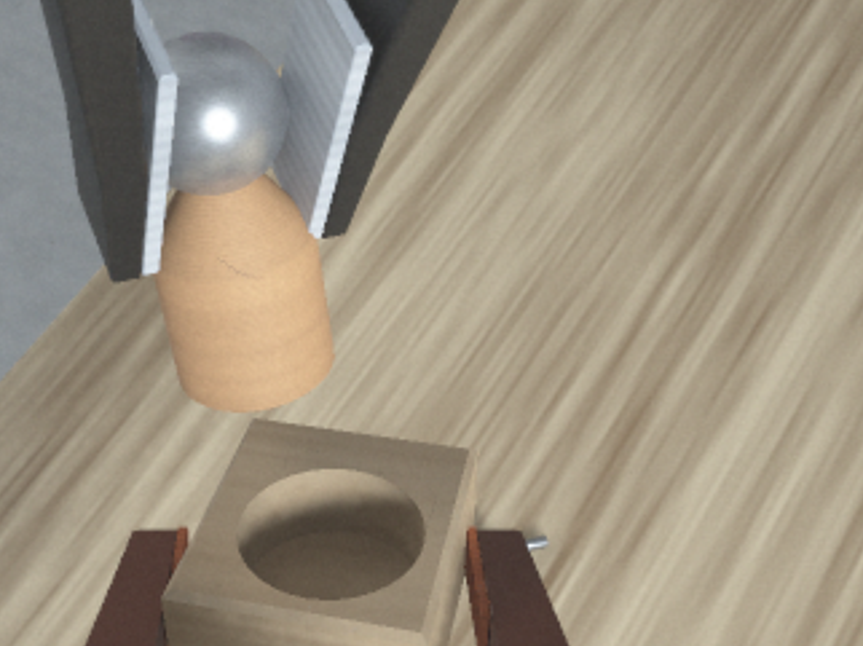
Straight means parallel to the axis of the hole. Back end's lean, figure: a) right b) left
b
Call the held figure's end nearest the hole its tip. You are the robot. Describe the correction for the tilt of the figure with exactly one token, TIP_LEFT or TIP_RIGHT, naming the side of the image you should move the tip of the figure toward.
TIP_LEFT
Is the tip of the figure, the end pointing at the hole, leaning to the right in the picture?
Yes
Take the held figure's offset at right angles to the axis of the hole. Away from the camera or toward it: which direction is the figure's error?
Away from the camera.
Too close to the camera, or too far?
Too far.
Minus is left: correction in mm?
10 mm
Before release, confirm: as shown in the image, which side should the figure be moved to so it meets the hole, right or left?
Right
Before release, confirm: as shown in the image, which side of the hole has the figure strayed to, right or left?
Left
